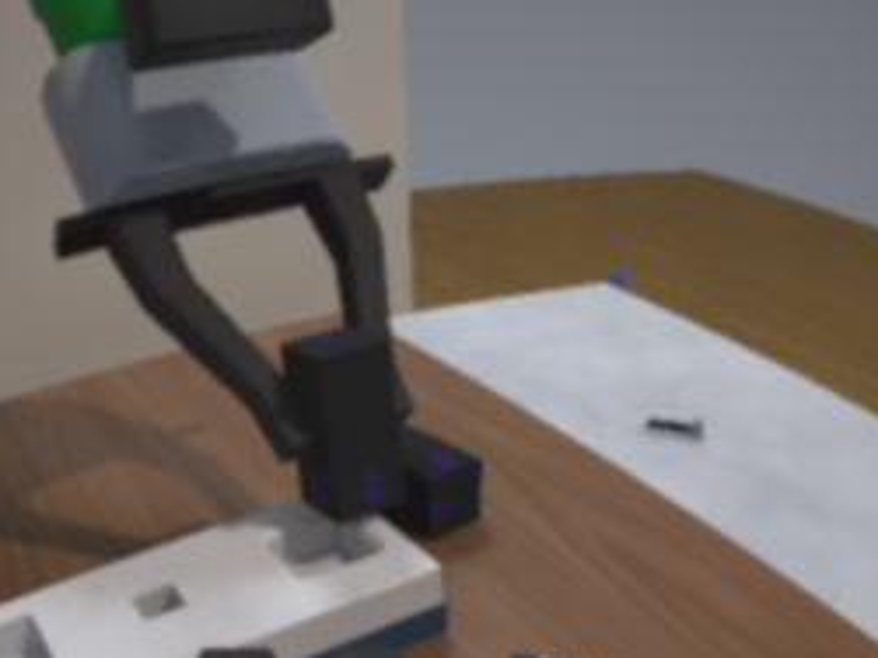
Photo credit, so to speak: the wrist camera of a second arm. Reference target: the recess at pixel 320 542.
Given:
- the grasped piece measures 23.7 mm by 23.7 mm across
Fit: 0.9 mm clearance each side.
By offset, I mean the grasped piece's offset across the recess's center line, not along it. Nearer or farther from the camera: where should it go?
nearer

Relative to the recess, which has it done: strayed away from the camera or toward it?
away

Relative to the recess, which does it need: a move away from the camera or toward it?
toward

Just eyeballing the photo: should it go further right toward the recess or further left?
It should go further left.

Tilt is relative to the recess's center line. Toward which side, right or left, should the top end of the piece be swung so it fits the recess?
right

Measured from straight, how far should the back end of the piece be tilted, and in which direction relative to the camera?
4°, toward the camera

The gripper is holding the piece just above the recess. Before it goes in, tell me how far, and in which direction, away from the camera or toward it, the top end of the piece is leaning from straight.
4 degrees, away from the camera
